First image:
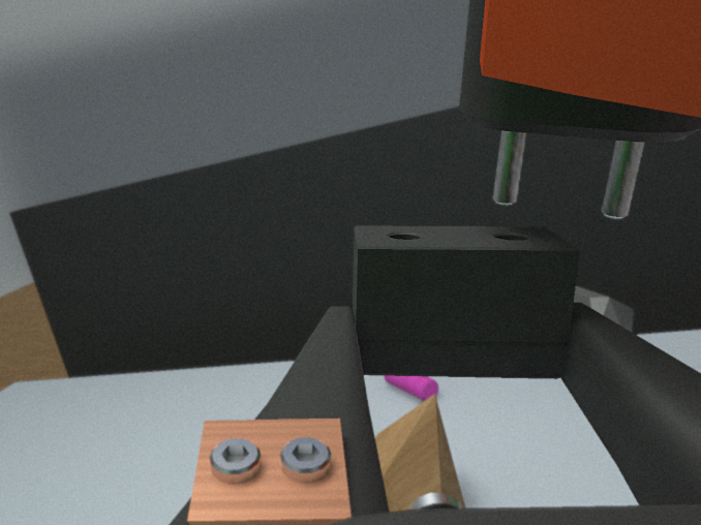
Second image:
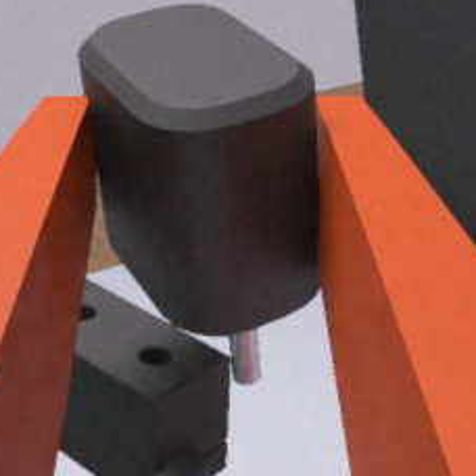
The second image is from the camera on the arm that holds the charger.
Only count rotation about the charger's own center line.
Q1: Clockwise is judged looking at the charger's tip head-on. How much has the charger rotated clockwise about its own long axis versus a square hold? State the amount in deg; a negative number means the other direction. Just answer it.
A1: 26.0
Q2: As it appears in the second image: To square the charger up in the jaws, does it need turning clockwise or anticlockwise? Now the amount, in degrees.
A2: Clockwise, 26.0 deg
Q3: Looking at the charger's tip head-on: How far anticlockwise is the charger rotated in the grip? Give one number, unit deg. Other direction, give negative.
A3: -26.0
